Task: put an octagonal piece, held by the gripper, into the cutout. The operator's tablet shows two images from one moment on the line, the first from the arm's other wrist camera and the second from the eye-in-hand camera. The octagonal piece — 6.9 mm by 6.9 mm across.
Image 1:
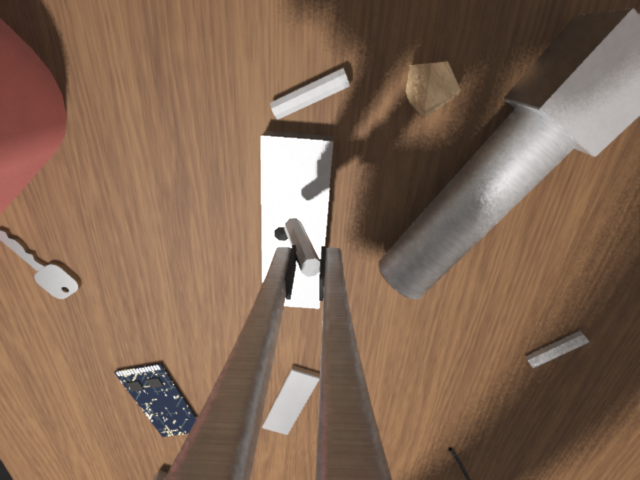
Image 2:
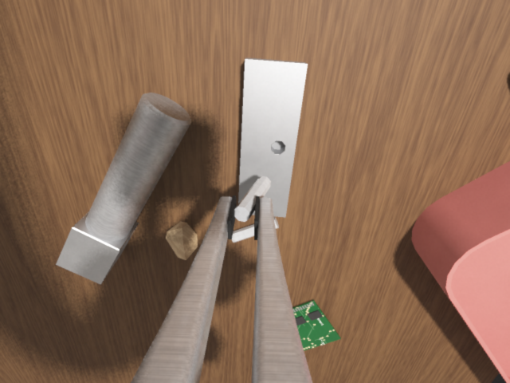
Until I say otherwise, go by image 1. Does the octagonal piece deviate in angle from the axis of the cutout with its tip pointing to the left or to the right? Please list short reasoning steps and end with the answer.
Tip at x=293, y=225
30 mm back along its center line: x=310, y=265
If it were straight, that would be at x=283, y=265
The difference has a component of 25.5 px to the right
At about 3.03 px/mm, that's 25.5 / 3.03 = 8.4 mm
Its rear end leans asin(8.4 / 30) = 16° that way, so its tip points to the left
Final answer: left

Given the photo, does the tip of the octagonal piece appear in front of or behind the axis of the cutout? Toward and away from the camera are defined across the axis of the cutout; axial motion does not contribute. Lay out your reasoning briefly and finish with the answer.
Image 1: tip at x=293, y=225, cutout at x=282, y=233
Image 2: tip at x=264, y=182, cutout at x=278, y=147
Let g be the gap along the axis, d the offset away from image 1's camera, and s the offset to the right in image 1
s ≈ 3.7 mm
In image 1 it looks -4.5 mm out along the axis: 0.48 g + 0.88 d - 0.02 s = -4.5
In image 2 it looks 16.5 mm out along the axis: 0.34 g - 0.86 d - 0.37 s = 16.5
Solving: g = 16.7 mm, d = -14.2 mm
Final answer: in front

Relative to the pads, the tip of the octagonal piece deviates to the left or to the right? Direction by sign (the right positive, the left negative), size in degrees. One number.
-17
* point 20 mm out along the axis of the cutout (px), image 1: x=275, y=256
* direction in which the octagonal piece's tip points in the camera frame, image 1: [-0.25, -0.47, 0.84]
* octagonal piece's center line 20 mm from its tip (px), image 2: x=250, y=201
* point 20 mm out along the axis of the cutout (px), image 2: x=279, y=162
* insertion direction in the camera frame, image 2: [0.04, -0.47, 0.88]
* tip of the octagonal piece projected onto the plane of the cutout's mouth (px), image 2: x=264, y=169
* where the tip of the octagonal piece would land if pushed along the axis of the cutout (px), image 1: x=296, y=208

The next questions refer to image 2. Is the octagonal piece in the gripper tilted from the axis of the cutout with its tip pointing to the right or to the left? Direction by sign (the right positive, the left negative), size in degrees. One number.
17
